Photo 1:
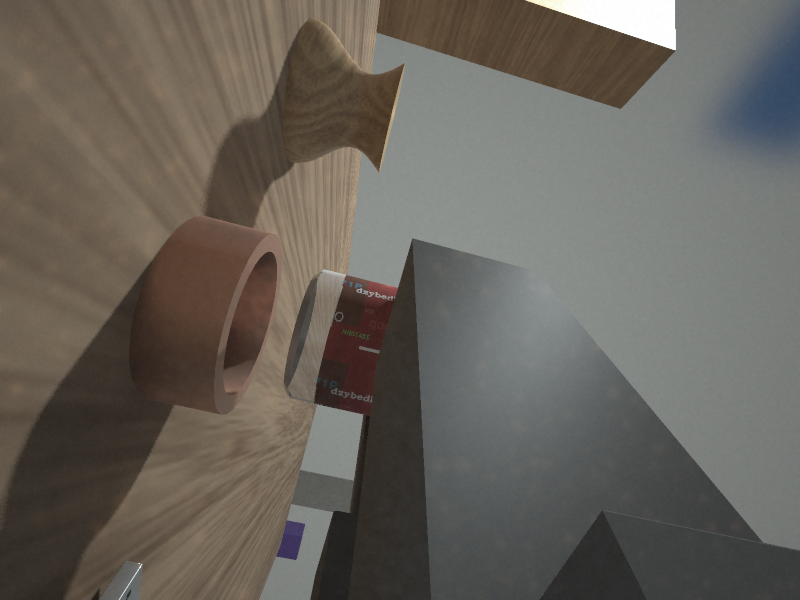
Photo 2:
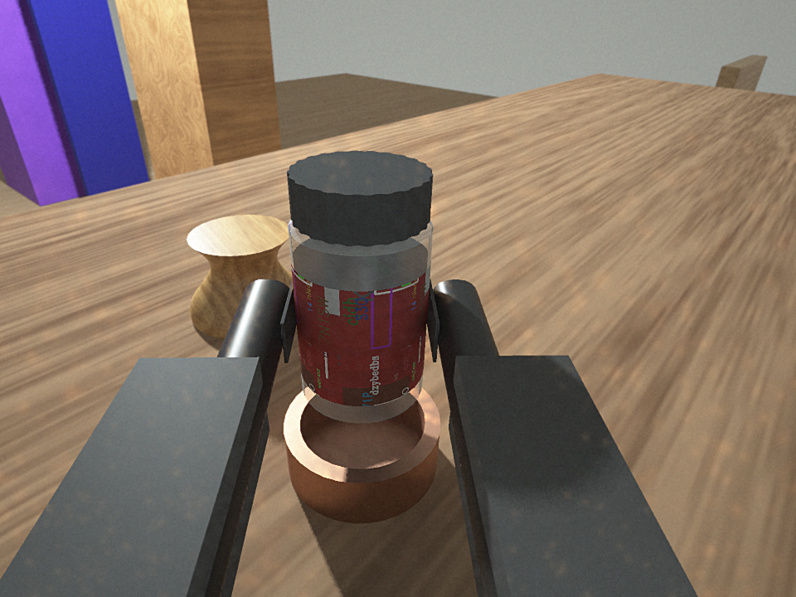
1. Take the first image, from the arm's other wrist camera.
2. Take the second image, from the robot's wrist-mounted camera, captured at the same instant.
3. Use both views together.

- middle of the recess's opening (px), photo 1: (253, 322)
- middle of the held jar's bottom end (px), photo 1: (301, 331)
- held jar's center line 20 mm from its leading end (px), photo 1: (370, 347)
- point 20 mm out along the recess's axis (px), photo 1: (325, 339)
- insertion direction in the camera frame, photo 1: [-0.97, -0.24, -0.10]
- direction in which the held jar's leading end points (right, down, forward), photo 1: [-0.97, -0.24, -0.10]
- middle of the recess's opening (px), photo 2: (362, 418)
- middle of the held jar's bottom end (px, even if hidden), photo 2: (362, 384)
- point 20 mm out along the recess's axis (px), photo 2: (362, 370)
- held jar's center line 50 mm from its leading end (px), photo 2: (361, 237)
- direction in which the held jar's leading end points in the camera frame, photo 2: [-0.03, 0.85, 0.52]
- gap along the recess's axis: 13 mm
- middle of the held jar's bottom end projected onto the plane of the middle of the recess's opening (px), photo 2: (363, 415)
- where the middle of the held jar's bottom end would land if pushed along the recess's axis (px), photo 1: (255, 320)
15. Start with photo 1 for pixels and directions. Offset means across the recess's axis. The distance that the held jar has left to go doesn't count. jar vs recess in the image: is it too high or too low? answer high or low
high
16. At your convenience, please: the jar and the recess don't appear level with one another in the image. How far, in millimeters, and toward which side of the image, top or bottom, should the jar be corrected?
Toward the bottom, 1 mm
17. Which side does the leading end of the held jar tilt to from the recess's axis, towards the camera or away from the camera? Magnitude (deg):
0°
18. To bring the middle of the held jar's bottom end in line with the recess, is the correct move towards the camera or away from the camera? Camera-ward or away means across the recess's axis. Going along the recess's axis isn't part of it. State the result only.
towards
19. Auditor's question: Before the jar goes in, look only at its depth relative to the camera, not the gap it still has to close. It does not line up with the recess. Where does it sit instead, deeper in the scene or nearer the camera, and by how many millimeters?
Deeper in the scene, 1 mm
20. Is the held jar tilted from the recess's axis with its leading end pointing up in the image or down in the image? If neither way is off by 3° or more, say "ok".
ok
